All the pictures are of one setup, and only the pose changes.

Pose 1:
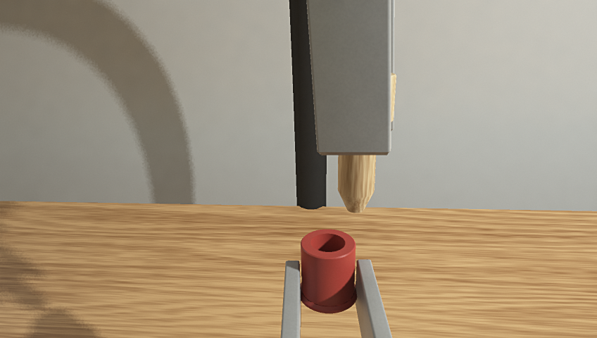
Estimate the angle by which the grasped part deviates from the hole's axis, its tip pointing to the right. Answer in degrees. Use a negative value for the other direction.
0

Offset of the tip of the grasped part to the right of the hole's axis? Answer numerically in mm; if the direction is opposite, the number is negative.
10.6

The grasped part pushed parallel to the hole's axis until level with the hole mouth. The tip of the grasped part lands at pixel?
x=354, y=244

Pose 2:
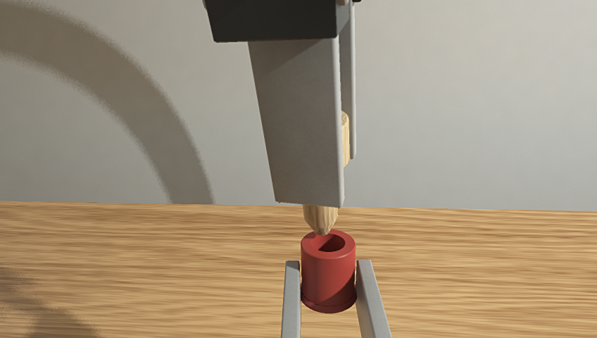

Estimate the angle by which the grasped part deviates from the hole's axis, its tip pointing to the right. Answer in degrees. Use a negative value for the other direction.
3

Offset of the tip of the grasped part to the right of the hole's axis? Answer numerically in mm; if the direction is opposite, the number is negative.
-2.5

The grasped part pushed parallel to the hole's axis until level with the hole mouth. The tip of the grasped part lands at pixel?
x=322, y=237

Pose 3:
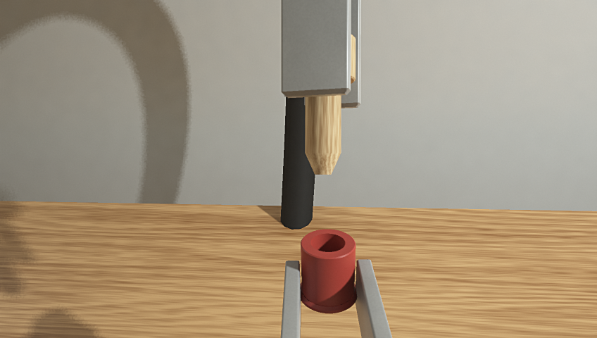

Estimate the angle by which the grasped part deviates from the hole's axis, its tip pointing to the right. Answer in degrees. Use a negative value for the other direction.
0

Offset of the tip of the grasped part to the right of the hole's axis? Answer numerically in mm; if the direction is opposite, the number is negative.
-1.9

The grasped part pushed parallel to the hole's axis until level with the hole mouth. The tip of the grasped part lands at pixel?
x=323, y=241

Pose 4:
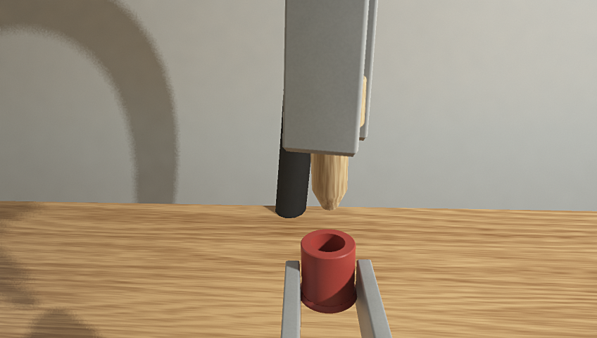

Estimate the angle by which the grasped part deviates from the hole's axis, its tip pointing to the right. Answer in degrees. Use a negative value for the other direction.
0

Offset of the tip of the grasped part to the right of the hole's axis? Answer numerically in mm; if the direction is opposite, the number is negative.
0.6

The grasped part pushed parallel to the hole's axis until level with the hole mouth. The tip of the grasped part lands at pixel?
x=329, y=240

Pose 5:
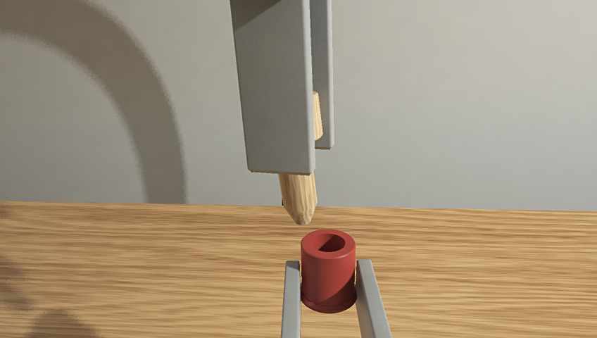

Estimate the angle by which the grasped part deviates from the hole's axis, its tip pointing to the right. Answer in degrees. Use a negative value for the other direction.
6

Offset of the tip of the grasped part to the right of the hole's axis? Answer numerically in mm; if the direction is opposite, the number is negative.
-10.1

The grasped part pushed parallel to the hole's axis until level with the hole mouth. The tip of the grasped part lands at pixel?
x=303, y=239

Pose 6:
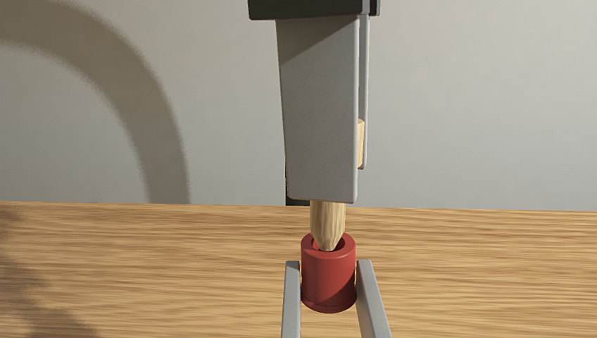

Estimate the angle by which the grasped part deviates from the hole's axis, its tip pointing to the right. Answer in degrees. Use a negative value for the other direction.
-1

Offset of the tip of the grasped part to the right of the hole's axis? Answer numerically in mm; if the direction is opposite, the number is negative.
-0.6

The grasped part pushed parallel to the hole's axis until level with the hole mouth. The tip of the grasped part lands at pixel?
x=326, y=247

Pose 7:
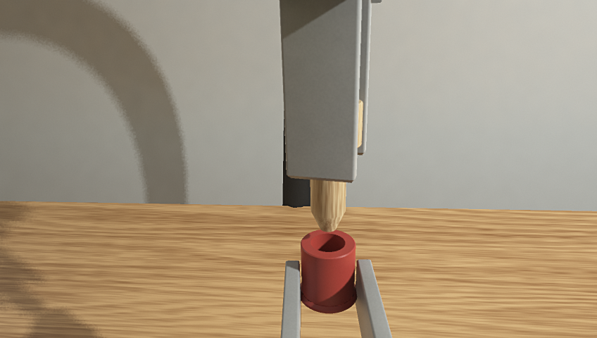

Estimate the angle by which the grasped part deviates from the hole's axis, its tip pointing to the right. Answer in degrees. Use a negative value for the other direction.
0

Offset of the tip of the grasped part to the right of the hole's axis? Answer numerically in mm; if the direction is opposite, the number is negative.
0.0

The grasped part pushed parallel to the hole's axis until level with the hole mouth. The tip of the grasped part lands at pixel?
x=328, y=242
